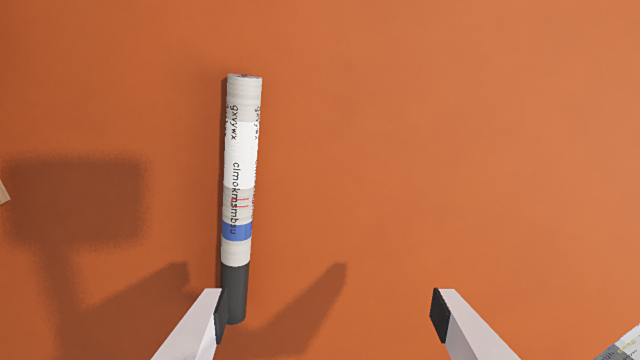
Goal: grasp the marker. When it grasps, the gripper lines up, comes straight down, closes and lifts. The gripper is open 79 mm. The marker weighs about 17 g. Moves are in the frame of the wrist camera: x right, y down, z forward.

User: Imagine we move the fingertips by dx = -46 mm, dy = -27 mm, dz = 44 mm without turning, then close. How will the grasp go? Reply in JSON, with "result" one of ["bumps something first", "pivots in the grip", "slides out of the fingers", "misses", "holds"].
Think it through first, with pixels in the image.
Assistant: Open fingertips: (157, 218) and (314, 220)
Their height above the table: 19 mm
Way in: clear.
Between the pads: nothing. They close 3 mm short of it.
Answer: {"result": "misses"}
